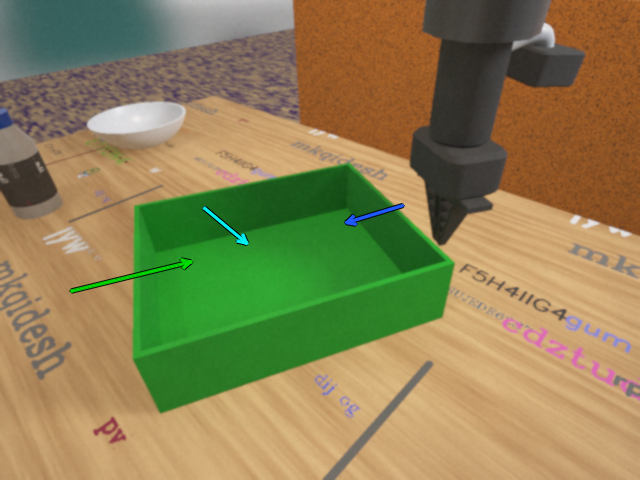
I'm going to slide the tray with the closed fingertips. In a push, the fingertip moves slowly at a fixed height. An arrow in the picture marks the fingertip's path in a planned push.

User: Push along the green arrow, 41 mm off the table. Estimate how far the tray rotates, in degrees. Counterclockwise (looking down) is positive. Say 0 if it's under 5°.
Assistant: 0
